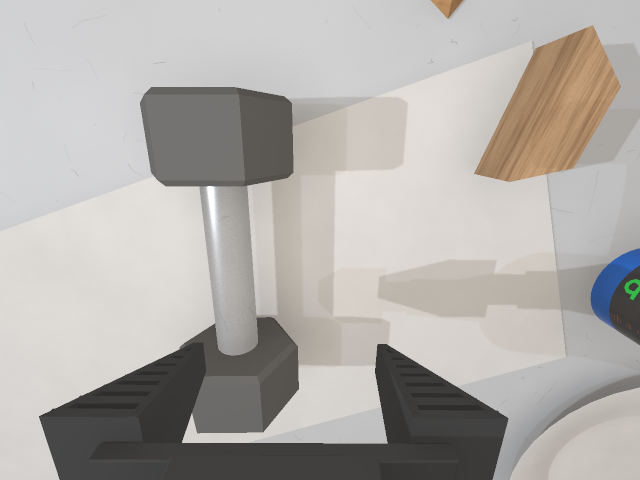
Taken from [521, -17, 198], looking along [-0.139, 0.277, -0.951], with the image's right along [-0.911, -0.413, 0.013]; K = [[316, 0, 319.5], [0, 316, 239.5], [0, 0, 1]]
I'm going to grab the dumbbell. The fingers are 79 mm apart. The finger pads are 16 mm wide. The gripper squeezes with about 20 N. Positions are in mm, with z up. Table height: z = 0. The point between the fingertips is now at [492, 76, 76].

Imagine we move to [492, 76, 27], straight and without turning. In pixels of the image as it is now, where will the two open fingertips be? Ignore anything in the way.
[231, 303] and [361, 304]

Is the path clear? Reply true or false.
false

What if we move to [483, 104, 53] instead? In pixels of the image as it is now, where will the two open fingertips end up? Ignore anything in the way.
[219, 374] and [361, 375]

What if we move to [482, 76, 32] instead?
[245, 314] and [377, 315]

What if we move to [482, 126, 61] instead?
[202, 414] and [345, 415]

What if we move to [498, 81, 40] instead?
[213, 318] and [352, 319]

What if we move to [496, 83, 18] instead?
[225, 303] and [349, 304]

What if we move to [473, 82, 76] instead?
[239, 379] and [405, 380]

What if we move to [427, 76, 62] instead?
[331, 381] and [479, 382]
